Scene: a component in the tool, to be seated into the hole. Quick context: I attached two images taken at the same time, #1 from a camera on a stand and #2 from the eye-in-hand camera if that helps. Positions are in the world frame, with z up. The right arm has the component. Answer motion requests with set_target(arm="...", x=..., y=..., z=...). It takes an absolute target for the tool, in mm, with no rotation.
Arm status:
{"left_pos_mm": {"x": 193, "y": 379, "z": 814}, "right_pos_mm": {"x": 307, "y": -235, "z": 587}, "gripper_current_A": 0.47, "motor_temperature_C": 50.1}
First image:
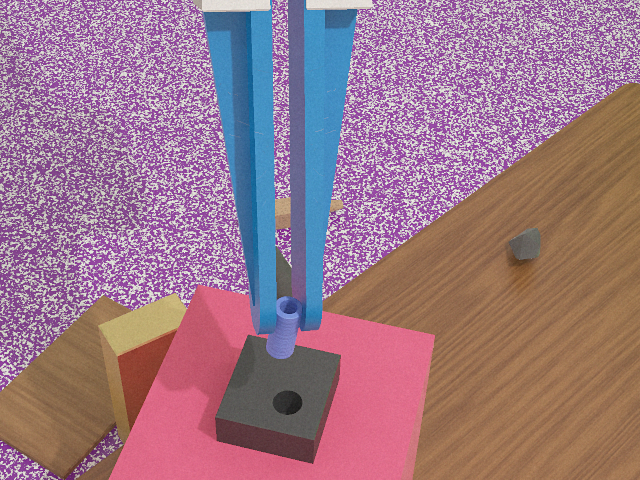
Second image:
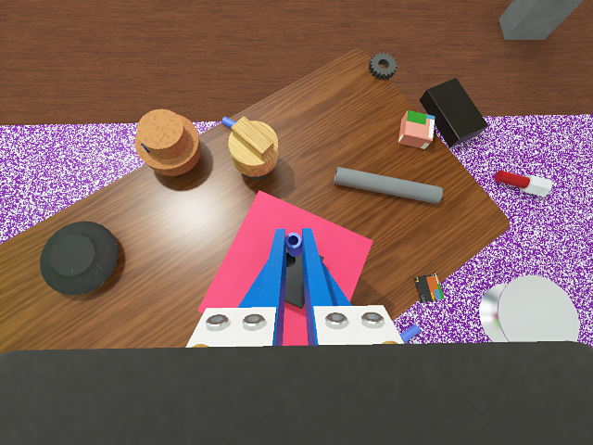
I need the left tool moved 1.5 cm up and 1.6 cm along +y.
set_target(arm="left", x=193, y=395, z=829)
